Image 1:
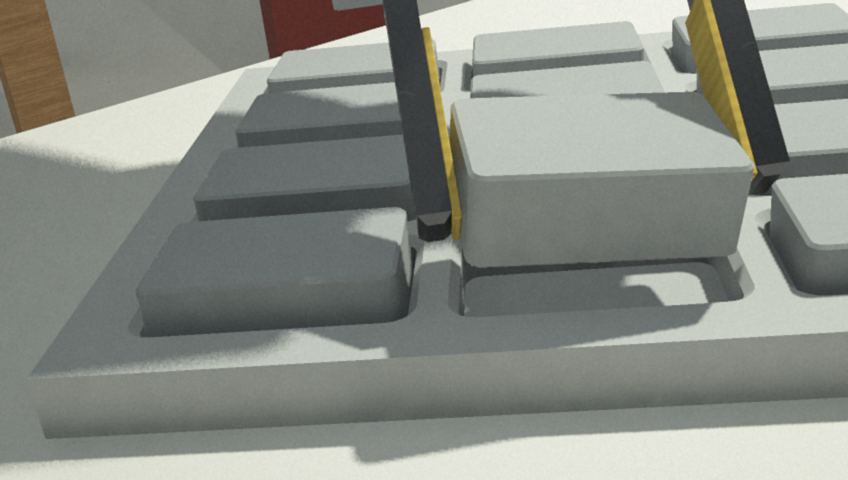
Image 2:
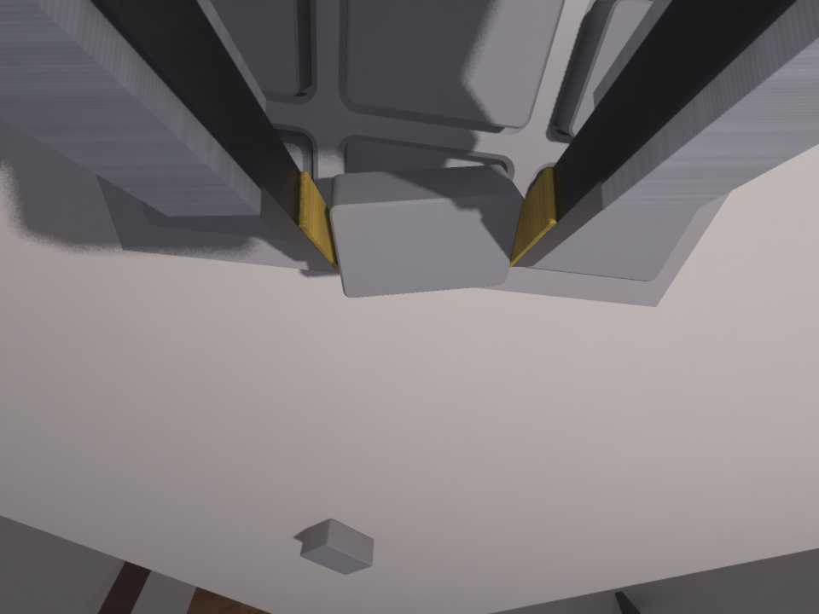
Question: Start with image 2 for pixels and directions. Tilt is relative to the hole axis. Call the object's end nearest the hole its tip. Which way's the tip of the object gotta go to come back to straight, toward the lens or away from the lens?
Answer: Away
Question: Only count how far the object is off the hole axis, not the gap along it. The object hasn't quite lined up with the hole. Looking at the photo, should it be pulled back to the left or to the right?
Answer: It should be pulled back to the right.
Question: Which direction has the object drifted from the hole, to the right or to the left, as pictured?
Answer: It has drifted to the left.
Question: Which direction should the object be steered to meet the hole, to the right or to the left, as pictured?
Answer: It should be steered to the right.
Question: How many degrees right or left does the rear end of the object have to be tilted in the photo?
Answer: 5° left.
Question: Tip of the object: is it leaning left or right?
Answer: Left.
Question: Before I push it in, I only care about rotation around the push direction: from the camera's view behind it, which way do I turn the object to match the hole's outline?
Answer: Clockwise
